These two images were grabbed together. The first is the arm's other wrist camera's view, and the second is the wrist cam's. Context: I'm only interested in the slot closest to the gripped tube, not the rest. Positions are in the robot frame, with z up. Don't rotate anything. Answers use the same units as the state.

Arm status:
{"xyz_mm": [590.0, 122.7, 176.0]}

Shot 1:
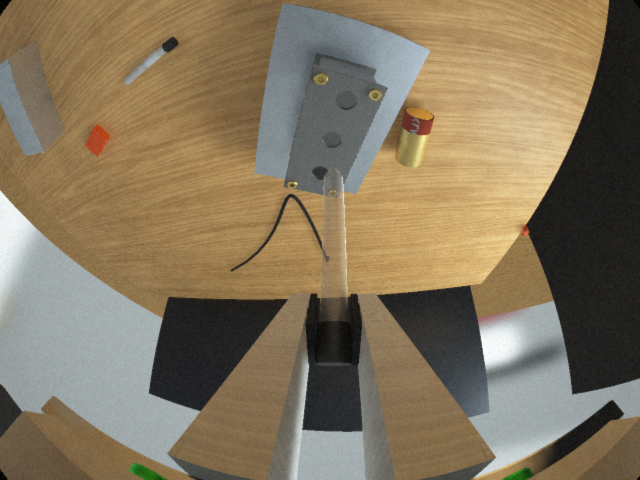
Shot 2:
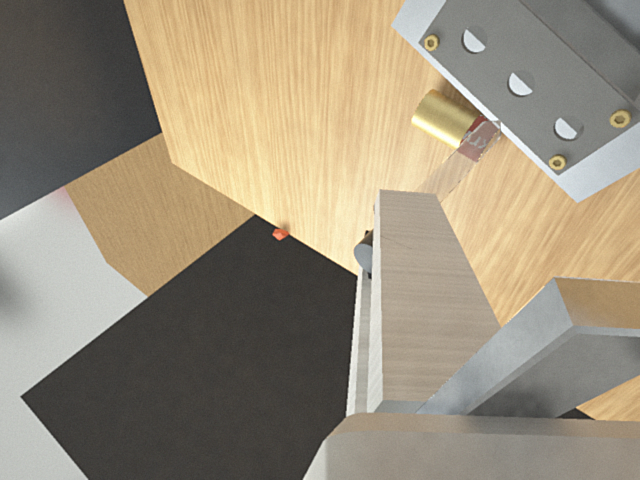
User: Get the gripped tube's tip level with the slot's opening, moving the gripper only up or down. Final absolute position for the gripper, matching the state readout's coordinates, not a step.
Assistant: [590.0, 122.7, 143.8]
